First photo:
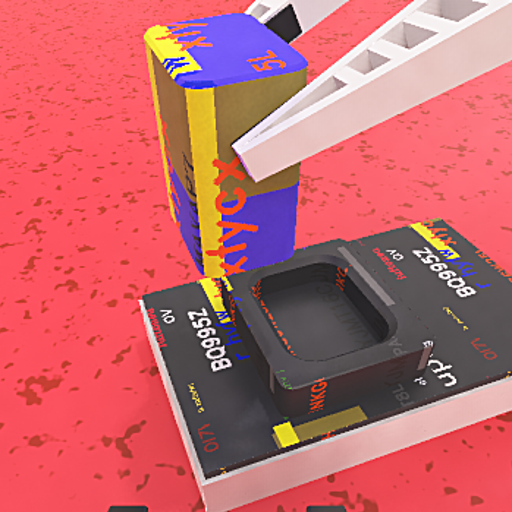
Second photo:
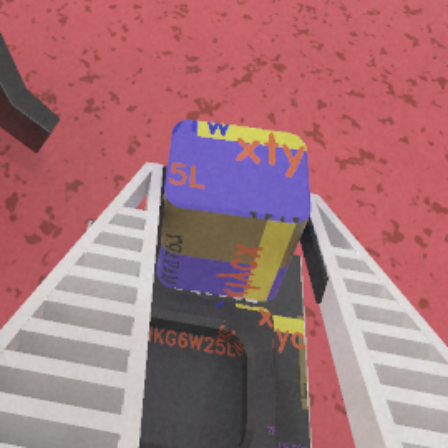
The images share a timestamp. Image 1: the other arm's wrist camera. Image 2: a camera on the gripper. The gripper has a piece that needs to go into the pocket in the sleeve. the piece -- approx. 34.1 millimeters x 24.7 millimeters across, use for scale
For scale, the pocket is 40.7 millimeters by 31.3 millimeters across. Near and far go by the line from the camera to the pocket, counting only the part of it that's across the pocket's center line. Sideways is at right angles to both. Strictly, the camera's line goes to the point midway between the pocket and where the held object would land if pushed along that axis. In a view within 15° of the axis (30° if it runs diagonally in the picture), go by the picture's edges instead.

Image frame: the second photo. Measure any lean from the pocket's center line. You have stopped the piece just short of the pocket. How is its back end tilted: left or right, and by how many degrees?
Left, 3°

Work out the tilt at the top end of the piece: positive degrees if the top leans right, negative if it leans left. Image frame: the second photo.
-3°

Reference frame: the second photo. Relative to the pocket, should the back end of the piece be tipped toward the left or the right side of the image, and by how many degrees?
Toward the right side, 3 degrees

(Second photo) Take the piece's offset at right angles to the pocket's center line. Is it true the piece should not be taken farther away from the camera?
Yes
